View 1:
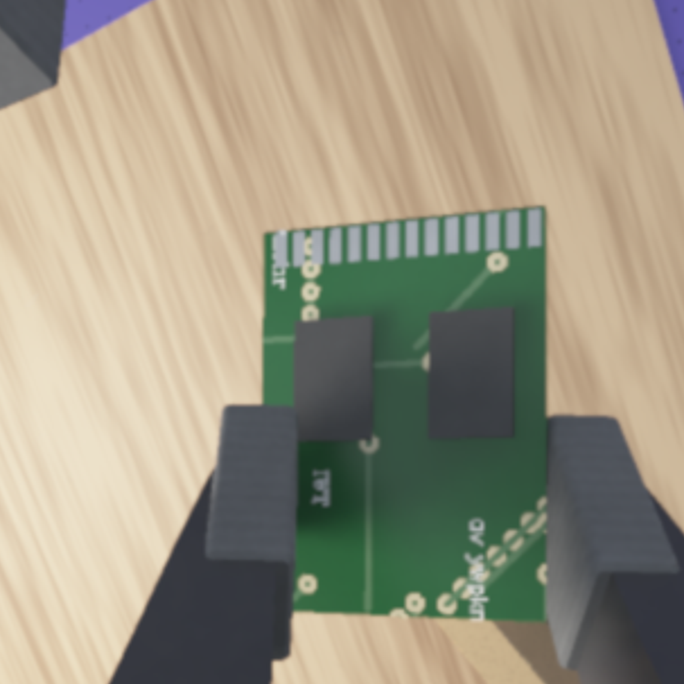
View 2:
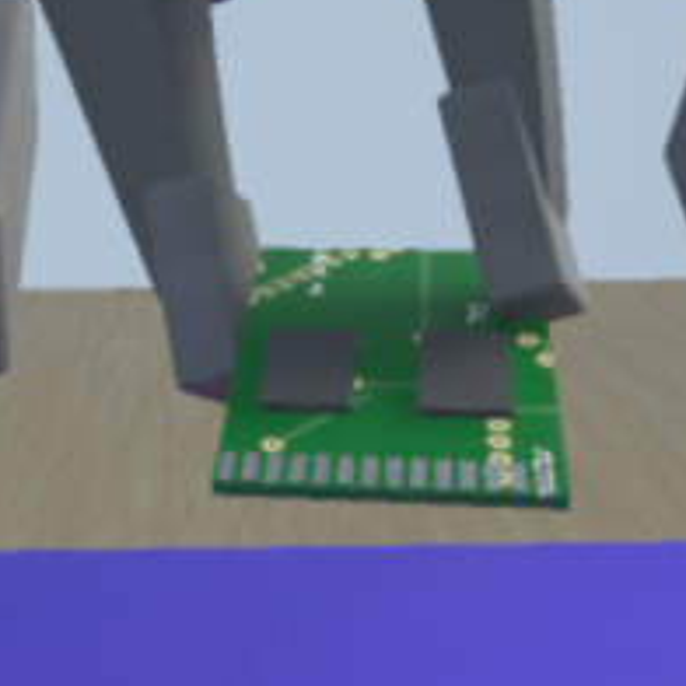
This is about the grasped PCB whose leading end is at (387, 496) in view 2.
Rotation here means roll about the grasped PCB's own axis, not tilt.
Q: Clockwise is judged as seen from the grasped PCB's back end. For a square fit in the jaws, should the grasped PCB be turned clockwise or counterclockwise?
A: clockwise
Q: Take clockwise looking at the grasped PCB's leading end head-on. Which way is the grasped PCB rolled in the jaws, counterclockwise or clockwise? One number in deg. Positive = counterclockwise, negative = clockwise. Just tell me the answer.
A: -19.6
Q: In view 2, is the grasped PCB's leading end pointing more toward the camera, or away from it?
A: toward
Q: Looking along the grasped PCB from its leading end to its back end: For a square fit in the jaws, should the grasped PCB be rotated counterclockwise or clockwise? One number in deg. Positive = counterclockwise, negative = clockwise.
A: +19.6
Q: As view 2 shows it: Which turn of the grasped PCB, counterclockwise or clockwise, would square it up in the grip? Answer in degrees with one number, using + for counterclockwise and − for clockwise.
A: +19.6
